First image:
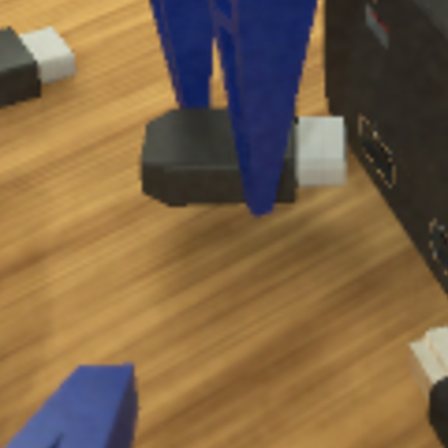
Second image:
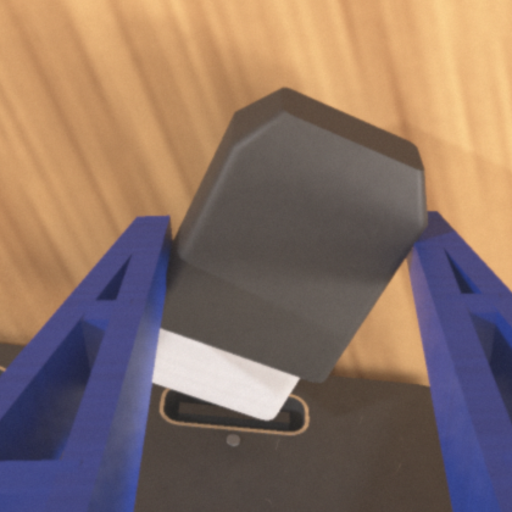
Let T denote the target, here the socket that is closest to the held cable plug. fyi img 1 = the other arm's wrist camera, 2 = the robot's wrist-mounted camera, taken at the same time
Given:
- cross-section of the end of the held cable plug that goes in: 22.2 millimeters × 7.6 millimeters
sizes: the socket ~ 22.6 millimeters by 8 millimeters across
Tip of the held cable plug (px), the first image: (345, 150)
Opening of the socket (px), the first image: (375, 150)
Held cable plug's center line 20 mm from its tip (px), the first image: (257, 153)
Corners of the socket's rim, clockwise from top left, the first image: (360, 113), (392, 160), (392, 190), (360, 142)
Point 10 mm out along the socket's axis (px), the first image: (335, 158)
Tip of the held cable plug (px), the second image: (208, 384)
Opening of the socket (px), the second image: (235, 408)
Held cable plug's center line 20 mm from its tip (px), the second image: (264, 284)
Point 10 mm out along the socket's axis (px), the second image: (241, 361)
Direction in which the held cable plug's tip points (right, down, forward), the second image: [-0.43, 0.77, 0.47]
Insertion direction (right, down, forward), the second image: [-0.13, 0.84, 0.52]
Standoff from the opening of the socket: 9.2 mm
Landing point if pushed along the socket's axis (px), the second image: (203, 428)
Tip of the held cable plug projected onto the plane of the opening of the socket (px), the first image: (382, 143)
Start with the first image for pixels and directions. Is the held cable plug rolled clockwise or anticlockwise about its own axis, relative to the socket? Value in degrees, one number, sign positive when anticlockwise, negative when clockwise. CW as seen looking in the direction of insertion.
0
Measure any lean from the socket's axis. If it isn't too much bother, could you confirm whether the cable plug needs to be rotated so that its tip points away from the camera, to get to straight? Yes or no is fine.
Yes
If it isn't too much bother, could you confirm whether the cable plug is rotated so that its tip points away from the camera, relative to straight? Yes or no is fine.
No
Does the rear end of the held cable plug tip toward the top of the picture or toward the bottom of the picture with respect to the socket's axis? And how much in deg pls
Up, 9°
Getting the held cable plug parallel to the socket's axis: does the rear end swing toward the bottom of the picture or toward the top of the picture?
Down
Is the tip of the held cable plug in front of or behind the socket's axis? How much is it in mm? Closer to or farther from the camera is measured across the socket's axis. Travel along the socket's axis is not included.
In front, 6.5 mm
